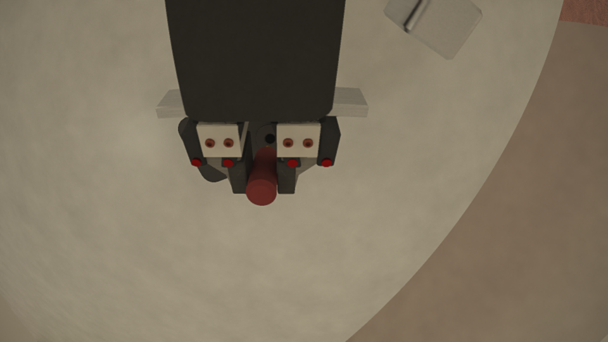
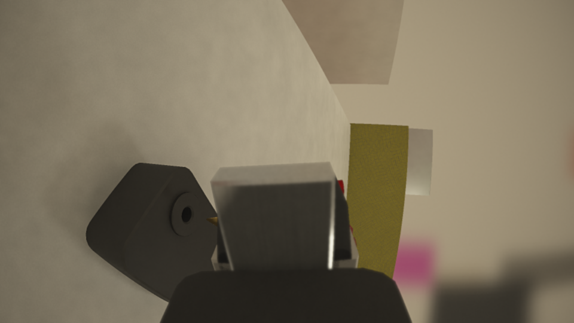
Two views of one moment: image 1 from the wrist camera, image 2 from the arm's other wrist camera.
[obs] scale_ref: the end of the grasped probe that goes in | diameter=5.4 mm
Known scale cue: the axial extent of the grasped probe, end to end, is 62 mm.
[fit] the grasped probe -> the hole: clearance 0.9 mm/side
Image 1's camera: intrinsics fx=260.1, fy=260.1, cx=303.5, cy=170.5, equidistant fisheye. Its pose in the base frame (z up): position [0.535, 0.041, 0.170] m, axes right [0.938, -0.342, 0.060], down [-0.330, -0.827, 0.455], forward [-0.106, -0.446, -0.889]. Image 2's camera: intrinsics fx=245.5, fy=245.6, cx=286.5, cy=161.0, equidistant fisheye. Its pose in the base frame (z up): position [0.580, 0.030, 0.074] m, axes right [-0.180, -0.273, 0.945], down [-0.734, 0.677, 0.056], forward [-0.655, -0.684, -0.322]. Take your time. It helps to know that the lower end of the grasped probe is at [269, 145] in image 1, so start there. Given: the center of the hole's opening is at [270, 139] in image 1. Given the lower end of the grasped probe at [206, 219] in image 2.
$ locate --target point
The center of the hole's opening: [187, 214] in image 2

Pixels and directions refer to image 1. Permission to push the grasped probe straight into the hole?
Yes. It's lined up and straight, so slide it straight in.
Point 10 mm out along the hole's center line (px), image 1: [269, 144]
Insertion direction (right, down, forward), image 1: [-0.06, -0.45, 0.89]
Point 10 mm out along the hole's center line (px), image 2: [204, 218]
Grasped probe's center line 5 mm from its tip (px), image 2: [215, 221]
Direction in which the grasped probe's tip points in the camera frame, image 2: [-0.95, -0.06, 0.32]
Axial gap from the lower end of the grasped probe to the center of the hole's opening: 11.4 mm
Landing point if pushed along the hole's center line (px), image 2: [187, 214]
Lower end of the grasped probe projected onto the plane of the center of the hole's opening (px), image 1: [270, 139]
